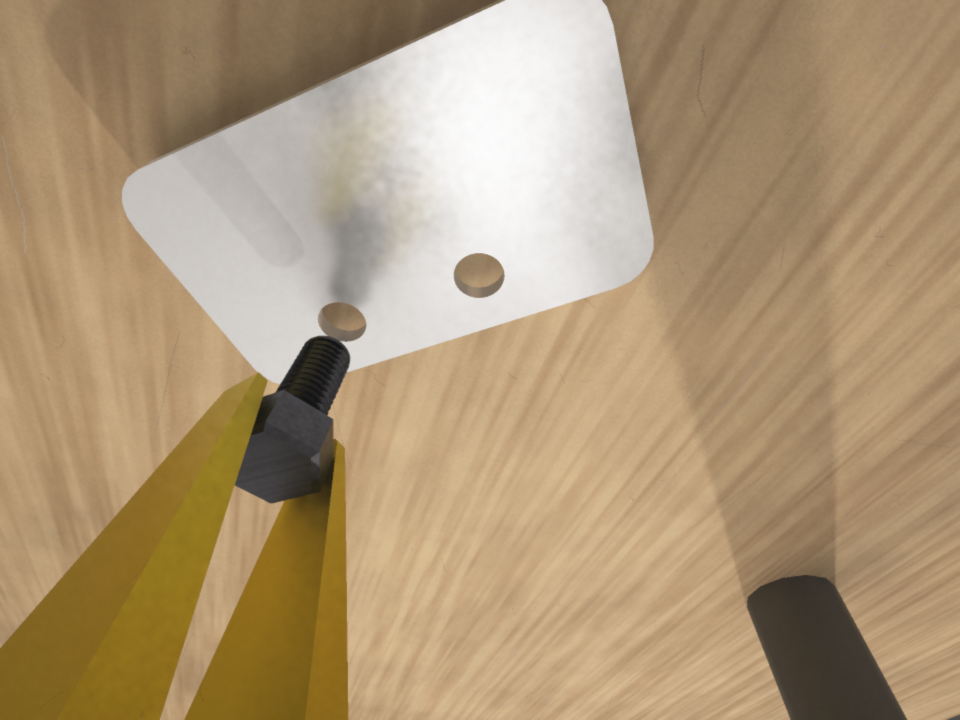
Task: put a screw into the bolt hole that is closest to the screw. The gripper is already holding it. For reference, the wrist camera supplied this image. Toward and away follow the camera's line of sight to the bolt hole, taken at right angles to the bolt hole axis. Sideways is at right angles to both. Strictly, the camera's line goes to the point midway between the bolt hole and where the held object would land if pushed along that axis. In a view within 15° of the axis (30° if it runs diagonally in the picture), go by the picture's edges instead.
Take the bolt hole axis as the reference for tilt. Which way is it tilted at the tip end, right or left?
right
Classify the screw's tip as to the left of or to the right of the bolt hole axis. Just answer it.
left
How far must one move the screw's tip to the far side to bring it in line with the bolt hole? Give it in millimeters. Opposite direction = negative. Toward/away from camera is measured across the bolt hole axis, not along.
0.1
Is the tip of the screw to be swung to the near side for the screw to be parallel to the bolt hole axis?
yes
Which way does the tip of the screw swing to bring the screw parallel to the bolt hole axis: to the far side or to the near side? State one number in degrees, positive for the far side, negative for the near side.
-3.2
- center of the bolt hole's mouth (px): (342, 322)
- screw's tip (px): (327, 354)
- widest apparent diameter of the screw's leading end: 49 px
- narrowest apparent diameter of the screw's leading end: 37 px
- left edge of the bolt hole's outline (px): (318, 314)
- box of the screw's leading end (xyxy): [303, 334, 350, 374]
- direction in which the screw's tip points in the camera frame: [0.05, -0.56, 0.82]
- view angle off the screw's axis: 38.1°
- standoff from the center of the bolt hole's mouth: 14.4 mm
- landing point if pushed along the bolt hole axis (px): (339, 321)
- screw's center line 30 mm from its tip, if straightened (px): (294, 448)
